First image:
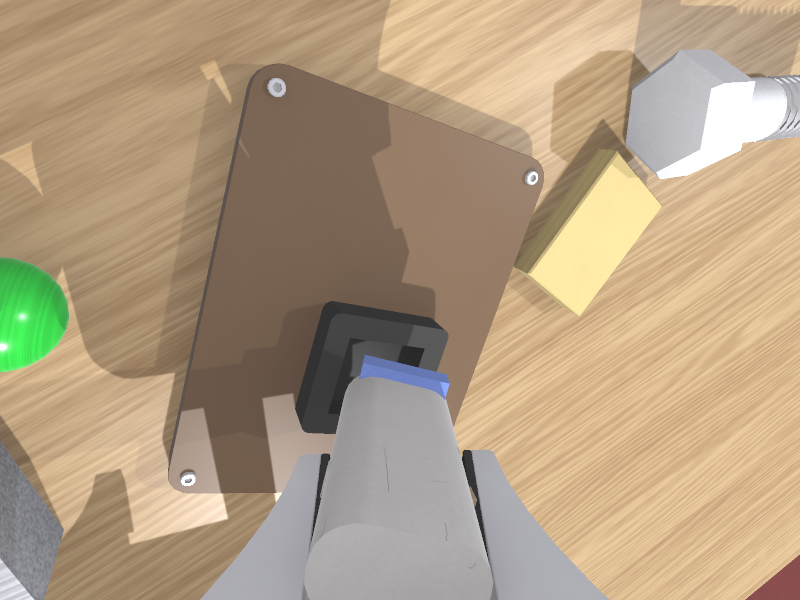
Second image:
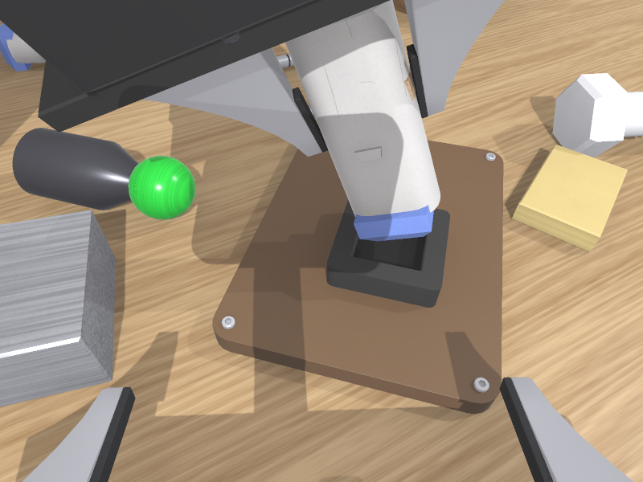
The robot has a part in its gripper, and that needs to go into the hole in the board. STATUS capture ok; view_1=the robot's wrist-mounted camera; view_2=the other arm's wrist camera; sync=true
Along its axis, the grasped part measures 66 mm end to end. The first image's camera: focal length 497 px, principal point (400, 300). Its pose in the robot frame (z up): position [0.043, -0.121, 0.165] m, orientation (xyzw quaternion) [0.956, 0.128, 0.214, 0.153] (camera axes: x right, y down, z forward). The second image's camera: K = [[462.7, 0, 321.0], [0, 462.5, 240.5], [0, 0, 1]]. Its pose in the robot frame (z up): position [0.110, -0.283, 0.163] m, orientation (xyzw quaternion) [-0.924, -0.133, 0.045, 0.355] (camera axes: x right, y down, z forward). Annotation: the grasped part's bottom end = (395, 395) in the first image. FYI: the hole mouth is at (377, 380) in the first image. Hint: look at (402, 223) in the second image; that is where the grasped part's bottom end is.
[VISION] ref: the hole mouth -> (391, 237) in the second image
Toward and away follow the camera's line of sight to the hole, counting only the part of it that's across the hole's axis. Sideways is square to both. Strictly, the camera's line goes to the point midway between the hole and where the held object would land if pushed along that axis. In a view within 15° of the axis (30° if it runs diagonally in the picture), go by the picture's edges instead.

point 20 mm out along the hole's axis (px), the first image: (403, 419)
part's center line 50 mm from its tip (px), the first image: (397, 512)
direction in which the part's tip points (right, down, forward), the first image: [-0.02, -0.22, 0.98]
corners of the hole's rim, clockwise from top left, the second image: (364, 207), (430, 220), (422, 271), (349, 256)
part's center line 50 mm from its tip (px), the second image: (355, 76)
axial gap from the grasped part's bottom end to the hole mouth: 7.6 mm
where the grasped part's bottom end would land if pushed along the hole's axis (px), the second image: (399, 239)
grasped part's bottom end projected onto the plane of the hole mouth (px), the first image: (385, 381)
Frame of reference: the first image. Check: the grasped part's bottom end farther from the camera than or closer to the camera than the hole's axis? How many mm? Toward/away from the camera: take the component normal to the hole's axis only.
farther, 2.0 mm
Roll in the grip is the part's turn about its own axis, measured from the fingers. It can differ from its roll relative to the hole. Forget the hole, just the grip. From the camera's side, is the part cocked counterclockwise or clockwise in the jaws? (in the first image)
clockwise
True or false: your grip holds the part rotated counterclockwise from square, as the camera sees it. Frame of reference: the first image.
False
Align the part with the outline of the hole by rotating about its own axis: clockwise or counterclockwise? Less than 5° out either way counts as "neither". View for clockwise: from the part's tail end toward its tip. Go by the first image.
neither
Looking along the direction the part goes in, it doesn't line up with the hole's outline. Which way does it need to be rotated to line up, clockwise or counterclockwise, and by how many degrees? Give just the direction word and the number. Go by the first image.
clockwise 2
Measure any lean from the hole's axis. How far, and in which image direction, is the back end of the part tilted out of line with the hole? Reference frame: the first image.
13° to the left
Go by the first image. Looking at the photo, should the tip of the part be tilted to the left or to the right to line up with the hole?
To the left.
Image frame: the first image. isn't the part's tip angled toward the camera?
no
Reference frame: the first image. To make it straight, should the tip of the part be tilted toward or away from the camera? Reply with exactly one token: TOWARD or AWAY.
TOWARD
